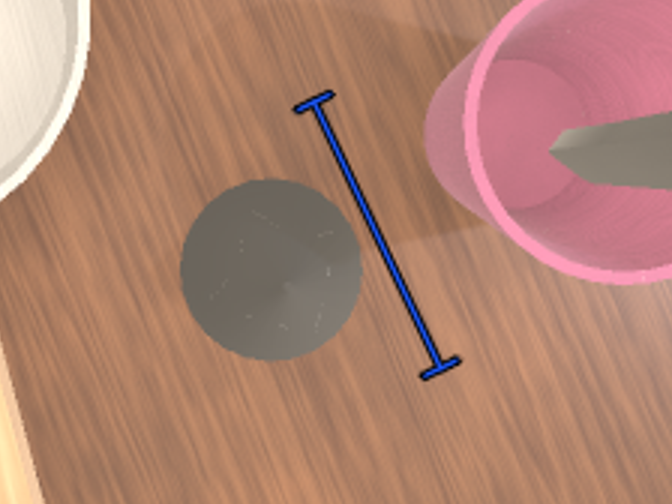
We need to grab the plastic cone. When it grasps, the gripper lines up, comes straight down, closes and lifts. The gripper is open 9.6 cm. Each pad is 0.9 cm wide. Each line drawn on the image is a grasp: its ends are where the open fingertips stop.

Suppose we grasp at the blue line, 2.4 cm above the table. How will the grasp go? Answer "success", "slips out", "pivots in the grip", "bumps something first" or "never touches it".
never touches it
